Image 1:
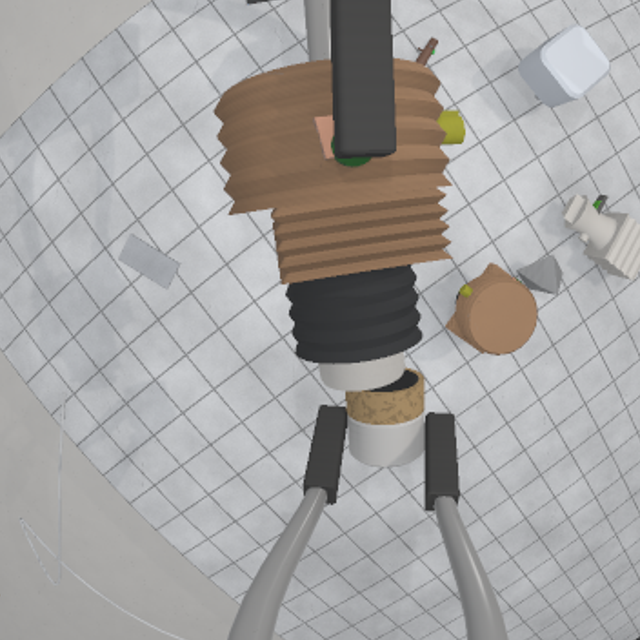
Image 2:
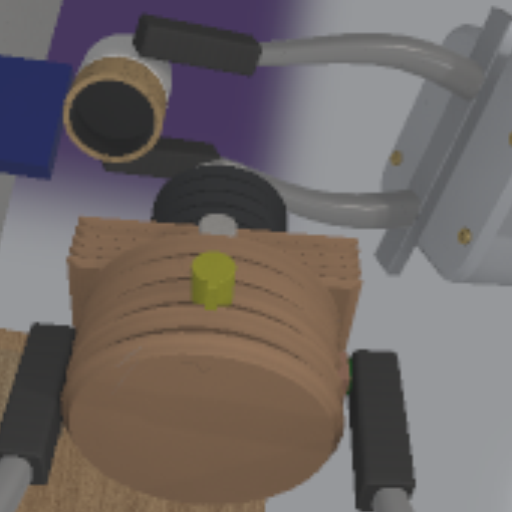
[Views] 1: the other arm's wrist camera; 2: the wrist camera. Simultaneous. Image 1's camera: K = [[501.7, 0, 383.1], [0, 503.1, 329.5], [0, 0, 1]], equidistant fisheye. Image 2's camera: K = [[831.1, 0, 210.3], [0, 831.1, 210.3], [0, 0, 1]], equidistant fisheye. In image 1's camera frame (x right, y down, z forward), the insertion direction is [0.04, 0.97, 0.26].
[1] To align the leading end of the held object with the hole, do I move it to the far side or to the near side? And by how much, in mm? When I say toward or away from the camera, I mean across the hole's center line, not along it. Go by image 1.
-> 28.5 mm to the far side

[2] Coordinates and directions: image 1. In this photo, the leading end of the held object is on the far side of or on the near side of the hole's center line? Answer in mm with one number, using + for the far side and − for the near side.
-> -28.5

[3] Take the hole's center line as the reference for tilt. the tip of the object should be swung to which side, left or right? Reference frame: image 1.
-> left

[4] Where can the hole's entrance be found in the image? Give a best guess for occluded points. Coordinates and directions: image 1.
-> x=384, y=379

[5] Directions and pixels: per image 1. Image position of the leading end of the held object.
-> x=363, y=374

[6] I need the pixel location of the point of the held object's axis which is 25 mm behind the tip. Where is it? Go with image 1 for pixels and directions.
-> x=349, y=270

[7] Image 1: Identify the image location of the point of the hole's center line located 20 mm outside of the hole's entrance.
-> x=382, y=313

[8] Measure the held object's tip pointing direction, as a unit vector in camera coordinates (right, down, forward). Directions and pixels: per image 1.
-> [0.12, 0.95, 0.27]

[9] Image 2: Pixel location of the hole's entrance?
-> x=112, y=119

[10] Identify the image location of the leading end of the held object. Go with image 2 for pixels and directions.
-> x=221, y=194

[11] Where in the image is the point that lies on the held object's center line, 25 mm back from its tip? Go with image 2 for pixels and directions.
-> x=215, y=271

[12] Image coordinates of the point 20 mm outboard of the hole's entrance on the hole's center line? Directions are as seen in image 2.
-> x=97, y=164

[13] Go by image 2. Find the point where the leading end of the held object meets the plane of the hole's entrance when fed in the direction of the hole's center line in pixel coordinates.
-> x=224, y=166

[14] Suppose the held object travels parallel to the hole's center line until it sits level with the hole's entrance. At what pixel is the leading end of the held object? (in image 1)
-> x=365, y=421
